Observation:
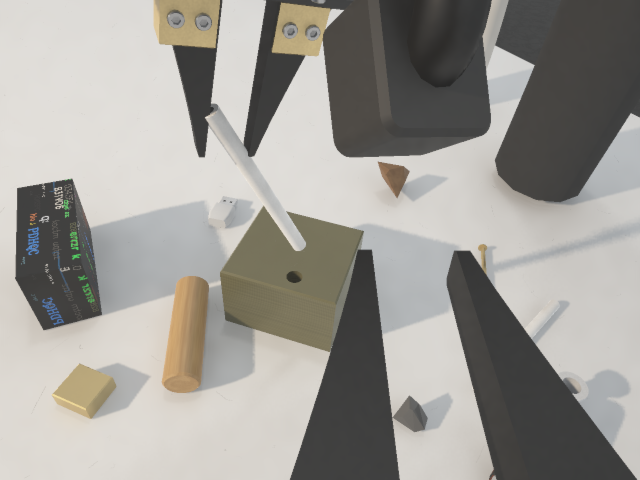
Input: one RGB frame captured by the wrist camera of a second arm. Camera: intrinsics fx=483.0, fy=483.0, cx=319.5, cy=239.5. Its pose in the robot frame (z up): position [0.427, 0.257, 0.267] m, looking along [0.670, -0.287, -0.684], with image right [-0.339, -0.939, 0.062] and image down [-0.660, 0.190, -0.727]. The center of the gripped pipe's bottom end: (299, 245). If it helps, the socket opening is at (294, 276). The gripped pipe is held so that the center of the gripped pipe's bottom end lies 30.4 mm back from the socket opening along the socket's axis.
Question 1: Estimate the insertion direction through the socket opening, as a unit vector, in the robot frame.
[0.00, 0.00, -1.00]
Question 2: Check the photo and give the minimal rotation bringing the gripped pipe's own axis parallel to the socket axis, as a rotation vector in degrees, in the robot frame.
[25, 6, 0]
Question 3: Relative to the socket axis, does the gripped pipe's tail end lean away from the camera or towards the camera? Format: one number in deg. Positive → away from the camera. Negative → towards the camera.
-15
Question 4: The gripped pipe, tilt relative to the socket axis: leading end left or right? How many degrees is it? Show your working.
Leading end at (299, 245)
50 mm back along its center line: (261, 187)
If it were straight, that would be at (303, 164)
The difference has a component of 40.6 px left
At about 2.28 px/mm, that's 40.6 / 2.28 = 17.8 mm
Its tail end leans asin(17.8 / 50) = 21° that way, so its leading end points right
So: Right, 21°
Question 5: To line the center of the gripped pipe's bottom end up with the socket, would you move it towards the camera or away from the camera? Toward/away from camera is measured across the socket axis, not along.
Away
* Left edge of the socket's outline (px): (286, 276)
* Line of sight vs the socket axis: 42°
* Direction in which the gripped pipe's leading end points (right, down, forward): [0.30, 0.51, 0.81]
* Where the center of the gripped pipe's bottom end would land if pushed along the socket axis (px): (297, 284)
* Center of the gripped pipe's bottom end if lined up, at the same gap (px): (295, 237)
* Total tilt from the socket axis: 25°
